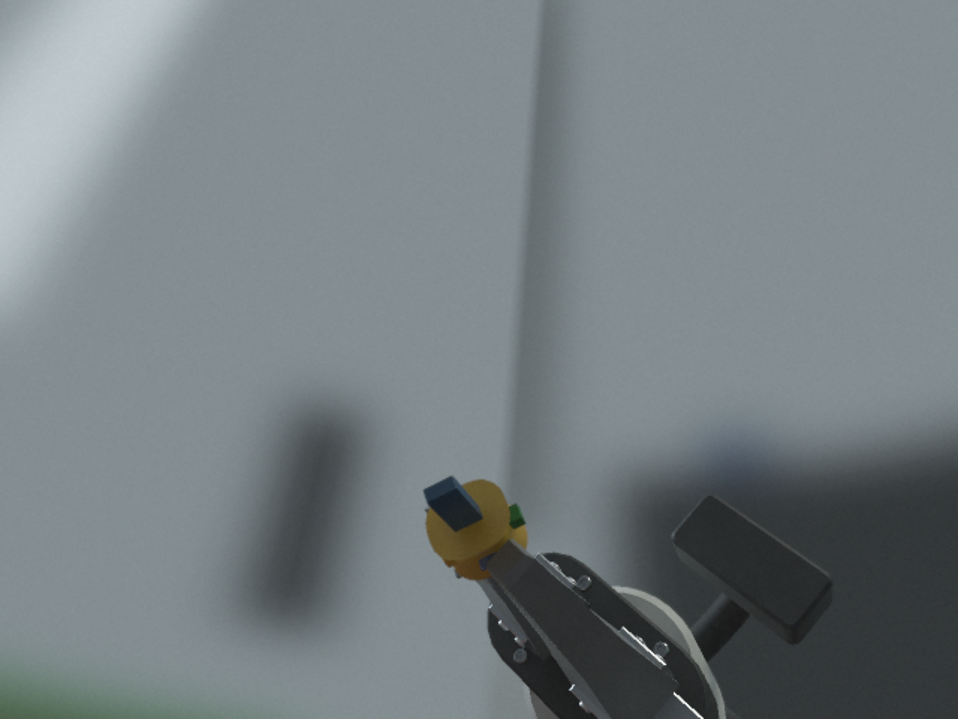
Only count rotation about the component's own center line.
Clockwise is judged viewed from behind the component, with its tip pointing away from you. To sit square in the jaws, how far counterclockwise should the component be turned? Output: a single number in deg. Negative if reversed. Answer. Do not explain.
-25
